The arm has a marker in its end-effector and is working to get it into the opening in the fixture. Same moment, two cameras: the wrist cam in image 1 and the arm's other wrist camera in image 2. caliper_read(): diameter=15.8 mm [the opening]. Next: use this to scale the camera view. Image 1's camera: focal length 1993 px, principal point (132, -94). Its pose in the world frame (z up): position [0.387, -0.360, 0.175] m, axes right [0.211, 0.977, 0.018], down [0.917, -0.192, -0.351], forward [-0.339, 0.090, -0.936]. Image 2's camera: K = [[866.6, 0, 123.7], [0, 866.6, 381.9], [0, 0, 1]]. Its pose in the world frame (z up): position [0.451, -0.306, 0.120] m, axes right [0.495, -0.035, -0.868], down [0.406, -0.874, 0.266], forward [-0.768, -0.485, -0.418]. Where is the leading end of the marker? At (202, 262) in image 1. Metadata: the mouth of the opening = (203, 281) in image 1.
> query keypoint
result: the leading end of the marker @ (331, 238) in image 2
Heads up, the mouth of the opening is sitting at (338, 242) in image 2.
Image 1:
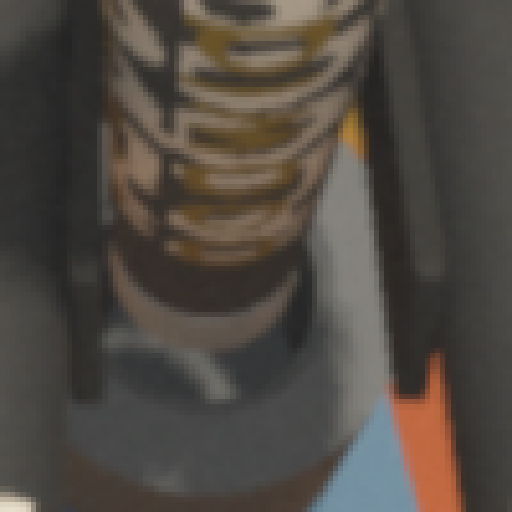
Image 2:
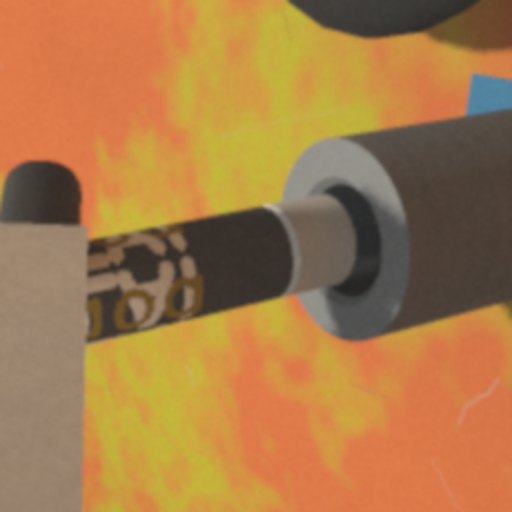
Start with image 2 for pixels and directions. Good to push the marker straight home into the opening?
Yes. It's lined up and straight, so slide it straight in.
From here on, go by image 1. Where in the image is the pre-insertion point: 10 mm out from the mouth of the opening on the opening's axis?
(209, 242)
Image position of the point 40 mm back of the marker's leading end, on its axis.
(230, 64)
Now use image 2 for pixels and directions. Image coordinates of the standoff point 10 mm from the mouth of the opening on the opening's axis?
(277, 255)
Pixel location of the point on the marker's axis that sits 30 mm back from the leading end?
(139, 281)
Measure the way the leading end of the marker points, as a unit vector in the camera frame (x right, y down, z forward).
[0.90, -0.24, 0.36]
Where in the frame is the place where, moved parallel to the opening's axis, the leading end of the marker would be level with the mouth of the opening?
(332, 238)
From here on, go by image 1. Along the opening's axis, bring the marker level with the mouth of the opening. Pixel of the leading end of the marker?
(202, 263)
